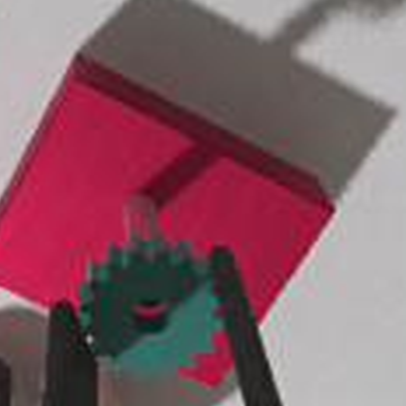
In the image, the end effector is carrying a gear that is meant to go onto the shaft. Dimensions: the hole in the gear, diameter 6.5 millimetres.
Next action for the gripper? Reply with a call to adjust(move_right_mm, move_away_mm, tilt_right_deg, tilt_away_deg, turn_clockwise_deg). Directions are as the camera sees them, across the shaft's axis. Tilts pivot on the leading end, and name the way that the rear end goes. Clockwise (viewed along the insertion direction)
adjust(0.0, 0.0, 0, 0, 0)

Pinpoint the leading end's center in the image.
(149, 296)

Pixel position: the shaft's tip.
(148, 293)

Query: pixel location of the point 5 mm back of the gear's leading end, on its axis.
(150, 309)

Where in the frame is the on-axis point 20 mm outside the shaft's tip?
(154, 349)

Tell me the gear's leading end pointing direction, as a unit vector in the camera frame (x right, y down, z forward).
[0.03, -0.42, 0.91]

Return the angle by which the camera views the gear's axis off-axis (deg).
25°

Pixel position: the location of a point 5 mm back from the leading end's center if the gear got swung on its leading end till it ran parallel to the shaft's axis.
(150, 309)

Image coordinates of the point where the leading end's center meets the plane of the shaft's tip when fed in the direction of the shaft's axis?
(148, 293)

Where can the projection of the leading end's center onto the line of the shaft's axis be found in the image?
(148, 296)
